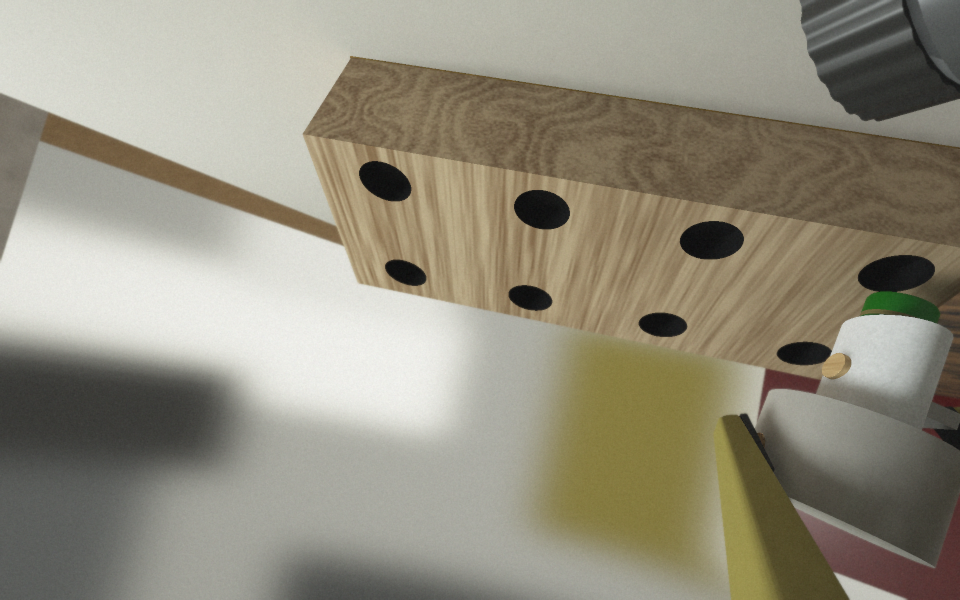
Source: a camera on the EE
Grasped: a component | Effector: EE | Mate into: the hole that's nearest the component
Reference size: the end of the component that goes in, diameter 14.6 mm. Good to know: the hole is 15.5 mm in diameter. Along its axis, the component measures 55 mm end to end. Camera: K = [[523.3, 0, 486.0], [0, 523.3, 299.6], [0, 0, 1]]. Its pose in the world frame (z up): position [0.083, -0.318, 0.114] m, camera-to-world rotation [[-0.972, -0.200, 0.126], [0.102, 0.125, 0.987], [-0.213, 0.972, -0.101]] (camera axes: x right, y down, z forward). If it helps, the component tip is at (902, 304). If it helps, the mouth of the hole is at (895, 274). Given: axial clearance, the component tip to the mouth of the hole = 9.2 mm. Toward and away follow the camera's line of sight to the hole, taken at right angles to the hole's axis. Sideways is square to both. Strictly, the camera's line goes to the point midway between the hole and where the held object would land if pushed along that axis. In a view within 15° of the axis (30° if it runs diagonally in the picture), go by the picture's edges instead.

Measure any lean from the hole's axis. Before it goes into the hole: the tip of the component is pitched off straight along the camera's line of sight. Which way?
Toward the lens
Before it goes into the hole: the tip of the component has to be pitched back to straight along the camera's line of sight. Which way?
Away from the lens
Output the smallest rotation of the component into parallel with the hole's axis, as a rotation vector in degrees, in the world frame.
[21, -12, -6]
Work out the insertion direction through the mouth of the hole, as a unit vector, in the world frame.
[0.00, 0.43, -0.90]
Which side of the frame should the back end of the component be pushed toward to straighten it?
Right
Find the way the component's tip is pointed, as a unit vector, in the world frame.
[-0.23, 0.08, -0.97]
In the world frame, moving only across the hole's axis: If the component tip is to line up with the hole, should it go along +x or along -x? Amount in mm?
0.2 mm +x
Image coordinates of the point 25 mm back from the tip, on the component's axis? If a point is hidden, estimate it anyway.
(868, 399)
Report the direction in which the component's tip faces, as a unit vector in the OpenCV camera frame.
[0.44, -0.89, 0.14]
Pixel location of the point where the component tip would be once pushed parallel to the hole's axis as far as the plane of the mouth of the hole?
(896, 274)
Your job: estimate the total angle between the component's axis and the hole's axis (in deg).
25
